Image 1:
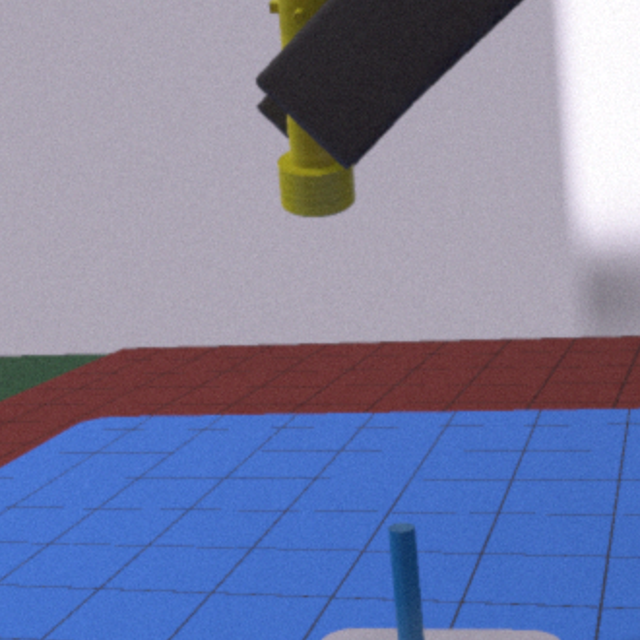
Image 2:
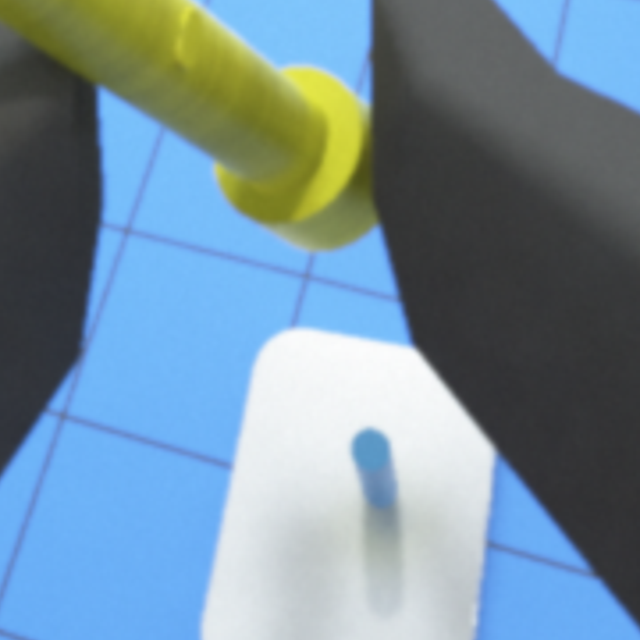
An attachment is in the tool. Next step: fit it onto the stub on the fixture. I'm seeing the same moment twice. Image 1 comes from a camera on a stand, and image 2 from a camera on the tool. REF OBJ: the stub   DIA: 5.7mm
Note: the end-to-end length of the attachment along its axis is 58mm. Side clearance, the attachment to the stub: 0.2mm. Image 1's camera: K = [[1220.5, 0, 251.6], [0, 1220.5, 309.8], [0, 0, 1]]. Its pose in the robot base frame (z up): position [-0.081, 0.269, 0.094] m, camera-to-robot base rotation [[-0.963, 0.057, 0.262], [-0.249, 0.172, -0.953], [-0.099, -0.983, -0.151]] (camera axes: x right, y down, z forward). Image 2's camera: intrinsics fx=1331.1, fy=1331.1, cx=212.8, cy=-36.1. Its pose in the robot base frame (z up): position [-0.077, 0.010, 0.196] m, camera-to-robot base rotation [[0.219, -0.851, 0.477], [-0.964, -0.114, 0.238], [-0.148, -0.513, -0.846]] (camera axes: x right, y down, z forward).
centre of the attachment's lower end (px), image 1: (318, 201)
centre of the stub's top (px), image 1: (401, 527)
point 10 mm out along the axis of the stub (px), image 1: (397, 481)
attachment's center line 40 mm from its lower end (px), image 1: (304, 6)
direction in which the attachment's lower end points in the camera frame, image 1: [0.09, 0.86, 0.51]
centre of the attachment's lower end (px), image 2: (329, 175)
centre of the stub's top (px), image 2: (370, 448)
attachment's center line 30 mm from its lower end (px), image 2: (161, 53)
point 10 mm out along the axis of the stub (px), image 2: (367, 433)
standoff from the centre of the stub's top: 69.8 mm
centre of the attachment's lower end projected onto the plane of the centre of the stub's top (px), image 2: (366, 365)
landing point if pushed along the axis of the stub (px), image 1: (348, 531)
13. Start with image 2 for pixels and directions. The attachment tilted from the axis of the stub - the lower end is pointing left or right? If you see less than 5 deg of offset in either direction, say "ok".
right
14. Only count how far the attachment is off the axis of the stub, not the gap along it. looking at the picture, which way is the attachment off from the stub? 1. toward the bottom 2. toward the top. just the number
2
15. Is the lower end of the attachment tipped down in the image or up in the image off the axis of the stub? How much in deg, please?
up, 1 deg
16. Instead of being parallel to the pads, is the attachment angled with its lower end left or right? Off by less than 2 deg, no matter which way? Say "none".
right
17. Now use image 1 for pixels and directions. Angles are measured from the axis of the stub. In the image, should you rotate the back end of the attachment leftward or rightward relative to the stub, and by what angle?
Leftward, 2°
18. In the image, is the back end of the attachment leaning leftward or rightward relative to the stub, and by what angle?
Rightward, 2°
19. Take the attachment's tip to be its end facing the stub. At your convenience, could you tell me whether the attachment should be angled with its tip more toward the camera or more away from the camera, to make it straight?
Toward
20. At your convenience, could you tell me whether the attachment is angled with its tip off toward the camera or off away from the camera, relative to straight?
Away
